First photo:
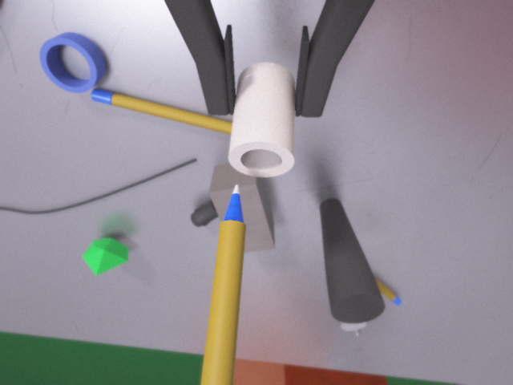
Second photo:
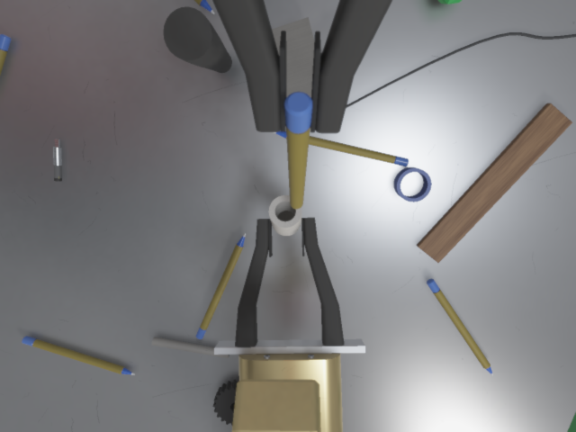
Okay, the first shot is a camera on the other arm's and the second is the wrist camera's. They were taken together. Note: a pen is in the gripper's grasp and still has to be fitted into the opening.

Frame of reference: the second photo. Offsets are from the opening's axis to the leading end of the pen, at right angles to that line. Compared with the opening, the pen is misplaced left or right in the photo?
Right
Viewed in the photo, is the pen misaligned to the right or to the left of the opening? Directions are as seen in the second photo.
Right
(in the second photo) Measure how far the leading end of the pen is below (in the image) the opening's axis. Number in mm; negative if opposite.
0.2
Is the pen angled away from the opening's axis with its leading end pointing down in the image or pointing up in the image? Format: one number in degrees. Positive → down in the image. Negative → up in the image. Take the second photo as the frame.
0.2
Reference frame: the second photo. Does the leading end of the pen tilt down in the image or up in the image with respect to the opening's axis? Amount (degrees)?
Down, 0.2°
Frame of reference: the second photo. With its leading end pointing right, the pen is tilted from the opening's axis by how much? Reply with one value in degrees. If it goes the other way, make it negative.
0.1
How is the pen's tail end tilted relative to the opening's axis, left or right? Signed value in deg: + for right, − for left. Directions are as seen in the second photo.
-0.1
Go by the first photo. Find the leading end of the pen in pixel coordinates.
(237, 185)
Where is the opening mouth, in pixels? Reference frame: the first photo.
(261, 161)
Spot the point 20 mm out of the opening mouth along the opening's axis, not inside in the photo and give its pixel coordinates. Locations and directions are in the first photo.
(257, 209)
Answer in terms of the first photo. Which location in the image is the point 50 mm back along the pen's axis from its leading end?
(222, 335)
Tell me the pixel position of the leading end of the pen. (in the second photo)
(296, 208)
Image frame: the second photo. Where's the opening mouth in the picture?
(285, 211)
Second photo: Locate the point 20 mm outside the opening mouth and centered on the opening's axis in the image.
(284, 204)
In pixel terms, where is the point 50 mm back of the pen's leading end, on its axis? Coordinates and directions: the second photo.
(296, 187)
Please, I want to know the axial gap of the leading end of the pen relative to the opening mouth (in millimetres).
11.2 mm
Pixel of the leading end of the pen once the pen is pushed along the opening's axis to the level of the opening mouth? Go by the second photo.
(296, 211)
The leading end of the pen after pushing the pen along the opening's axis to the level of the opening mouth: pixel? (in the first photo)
(239, 159)
